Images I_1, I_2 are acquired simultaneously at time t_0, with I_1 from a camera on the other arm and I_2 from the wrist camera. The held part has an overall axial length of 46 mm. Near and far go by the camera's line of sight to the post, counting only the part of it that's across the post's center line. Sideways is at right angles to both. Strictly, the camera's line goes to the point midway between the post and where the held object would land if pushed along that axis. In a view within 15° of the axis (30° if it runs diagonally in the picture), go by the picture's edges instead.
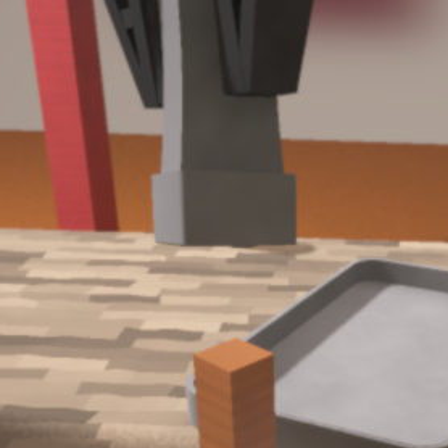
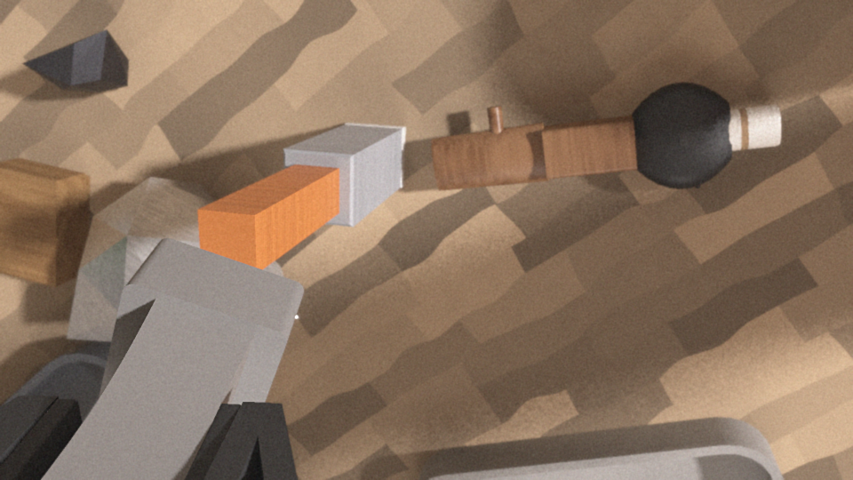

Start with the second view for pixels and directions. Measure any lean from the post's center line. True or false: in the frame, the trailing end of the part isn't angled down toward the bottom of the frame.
False
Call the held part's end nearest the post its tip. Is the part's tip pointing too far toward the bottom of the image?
No
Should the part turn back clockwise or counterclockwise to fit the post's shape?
counterclockwise
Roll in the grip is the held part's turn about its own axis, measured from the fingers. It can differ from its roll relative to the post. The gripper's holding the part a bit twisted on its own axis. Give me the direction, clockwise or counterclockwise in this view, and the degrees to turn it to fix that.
Counterclockwise, 20°
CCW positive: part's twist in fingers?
-20°
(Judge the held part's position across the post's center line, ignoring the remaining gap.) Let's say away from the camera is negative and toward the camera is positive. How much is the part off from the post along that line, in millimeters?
+3 mm
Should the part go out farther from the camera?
Yes
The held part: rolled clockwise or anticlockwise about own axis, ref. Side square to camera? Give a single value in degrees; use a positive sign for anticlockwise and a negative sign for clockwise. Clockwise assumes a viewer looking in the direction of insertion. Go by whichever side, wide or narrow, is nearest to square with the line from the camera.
8
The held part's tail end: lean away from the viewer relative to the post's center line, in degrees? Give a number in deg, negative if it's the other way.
-2
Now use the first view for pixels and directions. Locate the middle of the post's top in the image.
(233, 354)
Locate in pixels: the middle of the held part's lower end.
(224, 244)
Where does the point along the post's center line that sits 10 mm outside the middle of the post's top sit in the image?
(230, 300)
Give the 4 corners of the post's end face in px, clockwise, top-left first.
(192, 354), (236, 337), (273, 353), (230, 372)
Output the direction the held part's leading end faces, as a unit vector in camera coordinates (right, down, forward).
[0.00, 0.99, 0.17]
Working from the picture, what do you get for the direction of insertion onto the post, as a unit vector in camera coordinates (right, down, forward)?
[-0.03, 0.91, 0.42]
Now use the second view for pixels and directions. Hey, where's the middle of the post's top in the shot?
(227, 241)
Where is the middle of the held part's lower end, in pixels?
(217, 317)
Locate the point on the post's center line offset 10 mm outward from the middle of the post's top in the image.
(194, 261)
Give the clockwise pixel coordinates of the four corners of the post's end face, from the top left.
(197, 209), (254, 215), (256, 274), (200, 267)
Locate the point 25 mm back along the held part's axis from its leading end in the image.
(150, 448)
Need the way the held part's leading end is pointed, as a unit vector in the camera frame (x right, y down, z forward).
[0.03, -0.47, 0.88]
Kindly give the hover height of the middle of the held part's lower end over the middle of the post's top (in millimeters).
17 mm
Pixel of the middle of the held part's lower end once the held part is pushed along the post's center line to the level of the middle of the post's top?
(269, 276)
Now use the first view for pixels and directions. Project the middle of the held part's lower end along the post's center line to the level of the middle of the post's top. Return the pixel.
(228, 333)
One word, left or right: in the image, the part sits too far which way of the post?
left
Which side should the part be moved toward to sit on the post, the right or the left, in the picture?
right
